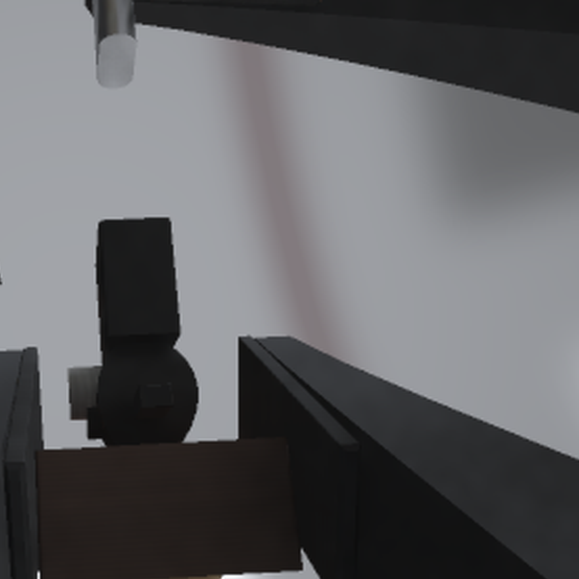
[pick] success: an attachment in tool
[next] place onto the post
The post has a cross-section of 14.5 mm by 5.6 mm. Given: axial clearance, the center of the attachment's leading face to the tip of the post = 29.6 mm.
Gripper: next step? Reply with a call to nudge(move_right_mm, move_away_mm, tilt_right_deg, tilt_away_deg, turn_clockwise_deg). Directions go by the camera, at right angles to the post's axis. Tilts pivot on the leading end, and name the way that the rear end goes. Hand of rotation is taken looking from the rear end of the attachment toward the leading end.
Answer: nudge(0.0, 0.0, 0, 0, 0)

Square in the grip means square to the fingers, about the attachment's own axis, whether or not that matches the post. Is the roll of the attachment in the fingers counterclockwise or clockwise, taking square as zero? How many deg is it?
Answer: 0°

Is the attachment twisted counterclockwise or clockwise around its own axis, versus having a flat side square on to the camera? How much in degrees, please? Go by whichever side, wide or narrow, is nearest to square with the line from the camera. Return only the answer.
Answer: clockwise, 5°
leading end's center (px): [130, 242]
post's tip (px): [116, 63]
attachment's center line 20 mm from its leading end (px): [140, 378]
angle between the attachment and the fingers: 62°
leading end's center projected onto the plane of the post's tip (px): [116, 63]
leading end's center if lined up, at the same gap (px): [130, 242]
